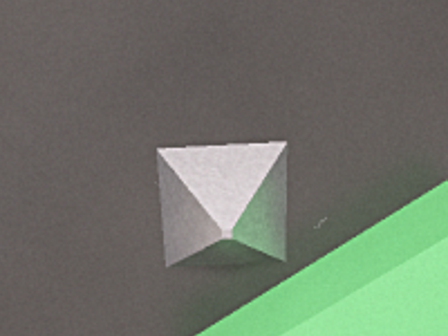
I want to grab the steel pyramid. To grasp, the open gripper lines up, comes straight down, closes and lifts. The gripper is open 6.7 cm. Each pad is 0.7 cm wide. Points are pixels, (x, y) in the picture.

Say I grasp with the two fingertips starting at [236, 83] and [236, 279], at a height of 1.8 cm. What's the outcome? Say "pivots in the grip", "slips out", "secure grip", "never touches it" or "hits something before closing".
slips out
